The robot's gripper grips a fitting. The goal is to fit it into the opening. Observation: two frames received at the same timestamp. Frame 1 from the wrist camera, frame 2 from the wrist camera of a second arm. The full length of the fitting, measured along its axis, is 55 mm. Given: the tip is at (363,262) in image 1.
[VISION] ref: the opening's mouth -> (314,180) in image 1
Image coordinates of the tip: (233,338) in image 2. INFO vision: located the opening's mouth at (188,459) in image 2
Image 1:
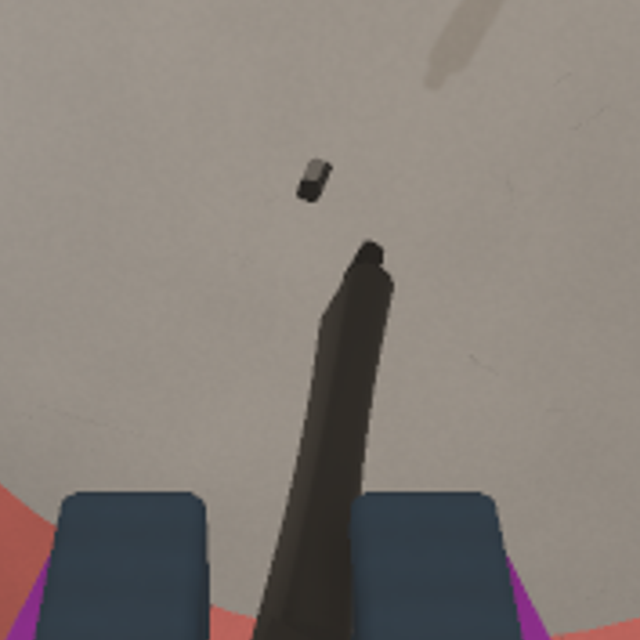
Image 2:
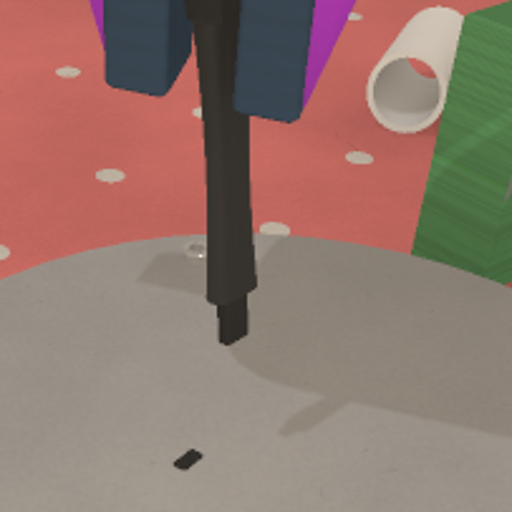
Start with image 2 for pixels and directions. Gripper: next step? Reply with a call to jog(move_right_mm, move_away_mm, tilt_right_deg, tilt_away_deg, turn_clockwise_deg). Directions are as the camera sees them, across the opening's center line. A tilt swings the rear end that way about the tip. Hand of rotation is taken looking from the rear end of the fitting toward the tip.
jog(-4.4, -2.1, 7, -5, -6)

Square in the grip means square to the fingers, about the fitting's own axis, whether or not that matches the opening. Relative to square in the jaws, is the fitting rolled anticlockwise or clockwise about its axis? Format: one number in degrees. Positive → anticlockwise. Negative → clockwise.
-27
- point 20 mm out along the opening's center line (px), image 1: (314,309)
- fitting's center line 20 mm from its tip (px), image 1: (333,434)
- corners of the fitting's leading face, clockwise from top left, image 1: (366,236), (386,247), (361,287), (341,276)
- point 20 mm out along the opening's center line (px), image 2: (197,332)
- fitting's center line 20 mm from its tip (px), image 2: (228,177)
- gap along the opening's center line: 18 mm
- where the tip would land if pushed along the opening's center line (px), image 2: (221,452)
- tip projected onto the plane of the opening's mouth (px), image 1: (355,152)
